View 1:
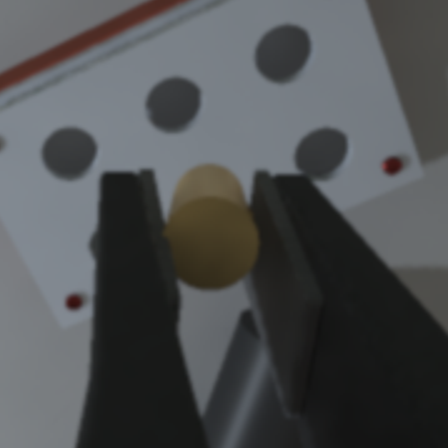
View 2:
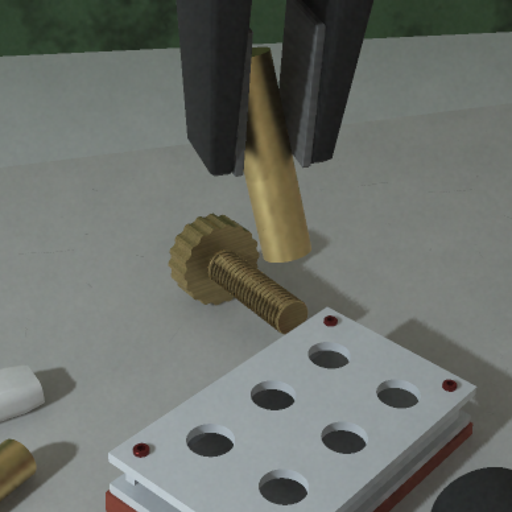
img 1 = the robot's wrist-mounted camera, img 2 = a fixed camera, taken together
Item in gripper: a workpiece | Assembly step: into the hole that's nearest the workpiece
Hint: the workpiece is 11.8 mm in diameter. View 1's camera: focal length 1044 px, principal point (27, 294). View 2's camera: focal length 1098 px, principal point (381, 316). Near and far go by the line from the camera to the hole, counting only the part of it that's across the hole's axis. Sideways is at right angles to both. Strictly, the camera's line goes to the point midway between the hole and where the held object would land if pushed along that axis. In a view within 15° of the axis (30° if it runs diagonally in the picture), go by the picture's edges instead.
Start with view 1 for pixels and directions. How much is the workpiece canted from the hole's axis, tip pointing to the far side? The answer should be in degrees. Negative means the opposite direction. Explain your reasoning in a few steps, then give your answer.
Tip at (208, 199)
30 mm back along its center line: (209, 224)
If it were straight, that would be at (238, 285)
The difference has a component of 62.1 px to the near side
At about 6.26 px/mm, that's 62.1 / 6.26 = 9.9 mm
Its rear end leans asin(9.9 / 30) = 19° that way, so its tip points to the far side
So: 19
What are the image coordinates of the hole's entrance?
(174, 105)
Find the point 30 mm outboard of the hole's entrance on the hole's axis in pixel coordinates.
(193, 161)
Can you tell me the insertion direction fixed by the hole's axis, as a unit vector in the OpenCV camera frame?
[0.01, -0.49, 0.87]
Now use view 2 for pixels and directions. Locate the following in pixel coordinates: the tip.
(287, 252)
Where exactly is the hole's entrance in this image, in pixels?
(273, 395)
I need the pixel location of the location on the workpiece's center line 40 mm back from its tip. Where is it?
(251, 87)
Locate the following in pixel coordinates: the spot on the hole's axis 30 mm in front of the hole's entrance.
(280, 302)
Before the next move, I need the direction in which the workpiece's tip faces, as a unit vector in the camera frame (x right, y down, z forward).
[0.16, 0.89, 0.41]
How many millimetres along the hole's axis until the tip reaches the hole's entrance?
44.8 mm
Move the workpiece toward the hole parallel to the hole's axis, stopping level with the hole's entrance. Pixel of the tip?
(276, 396)
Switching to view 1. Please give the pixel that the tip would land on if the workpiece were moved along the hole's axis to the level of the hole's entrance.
(177, 108)
